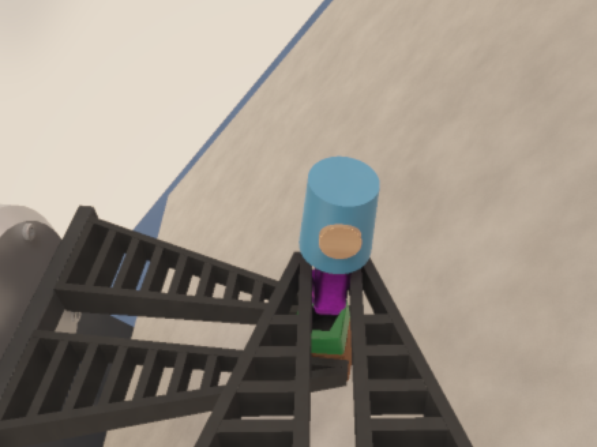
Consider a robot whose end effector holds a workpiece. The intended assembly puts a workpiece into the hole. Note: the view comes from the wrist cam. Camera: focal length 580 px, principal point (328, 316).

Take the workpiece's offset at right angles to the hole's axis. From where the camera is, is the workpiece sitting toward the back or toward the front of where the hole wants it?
front
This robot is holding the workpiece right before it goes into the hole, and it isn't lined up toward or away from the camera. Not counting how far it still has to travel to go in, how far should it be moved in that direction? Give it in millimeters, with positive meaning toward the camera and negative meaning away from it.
-9.4 mm
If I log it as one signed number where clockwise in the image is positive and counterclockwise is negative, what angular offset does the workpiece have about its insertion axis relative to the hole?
-9°
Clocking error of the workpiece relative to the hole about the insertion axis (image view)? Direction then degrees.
CCW 9 deg
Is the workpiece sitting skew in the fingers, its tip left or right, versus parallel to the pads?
left
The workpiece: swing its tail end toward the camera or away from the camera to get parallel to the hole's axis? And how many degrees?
1 deg toward
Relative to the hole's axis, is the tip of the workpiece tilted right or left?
left
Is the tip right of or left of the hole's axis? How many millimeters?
2.7 mm right
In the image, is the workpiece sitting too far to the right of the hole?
Yes
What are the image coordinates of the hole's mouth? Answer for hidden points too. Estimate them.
(320, 316)
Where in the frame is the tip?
(327, 303)
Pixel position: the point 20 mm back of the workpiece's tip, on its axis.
(335, 245)
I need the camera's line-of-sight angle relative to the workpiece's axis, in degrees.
42
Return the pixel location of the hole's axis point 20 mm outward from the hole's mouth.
(309, 270)
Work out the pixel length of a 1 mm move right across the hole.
3.5
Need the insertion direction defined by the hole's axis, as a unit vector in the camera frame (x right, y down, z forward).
[0.12, 0.61, 0.78]
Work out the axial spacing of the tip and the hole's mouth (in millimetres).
16.4
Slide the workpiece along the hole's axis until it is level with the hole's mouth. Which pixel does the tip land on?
(334, 341)
